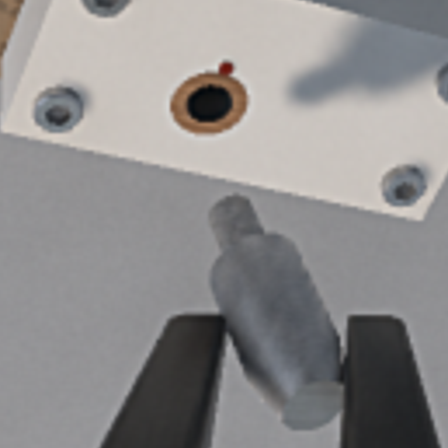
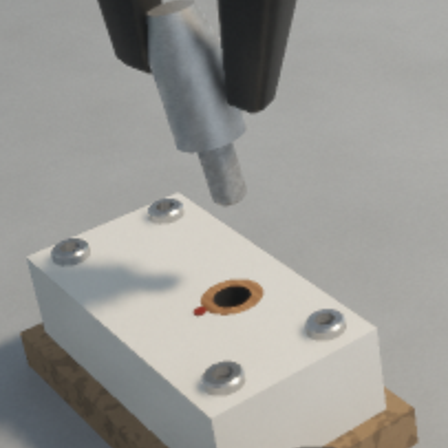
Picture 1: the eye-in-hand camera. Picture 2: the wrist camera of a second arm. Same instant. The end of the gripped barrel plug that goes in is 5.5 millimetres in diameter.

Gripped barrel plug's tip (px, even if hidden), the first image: [228, 208]
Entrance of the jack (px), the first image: [209, 103]
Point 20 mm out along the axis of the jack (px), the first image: [227, 207]
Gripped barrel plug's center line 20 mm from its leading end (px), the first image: [278, 324]
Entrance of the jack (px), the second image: [232, 296]
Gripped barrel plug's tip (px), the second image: [231, 200]
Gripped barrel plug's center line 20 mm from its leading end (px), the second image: [194, 83]
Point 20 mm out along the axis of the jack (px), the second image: [213, 187]
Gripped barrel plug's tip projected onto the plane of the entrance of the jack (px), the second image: [245, 281]
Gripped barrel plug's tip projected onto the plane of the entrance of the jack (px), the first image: [214, 130]
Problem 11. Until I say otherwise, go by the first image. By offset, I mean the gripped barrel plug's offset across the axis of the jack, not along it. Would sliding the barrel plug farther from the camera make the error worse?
Yes
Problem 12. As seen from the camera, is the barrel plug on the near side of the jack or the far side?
far
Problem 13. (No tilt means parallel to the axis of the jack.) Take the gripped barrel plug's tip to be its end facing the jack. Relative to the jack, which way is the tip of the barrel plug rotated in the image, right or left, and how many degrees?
Left, 9.4 degrees
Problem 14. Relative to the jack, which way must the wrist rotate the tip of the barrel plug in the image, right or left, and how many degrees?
Right, 9.4 degrees
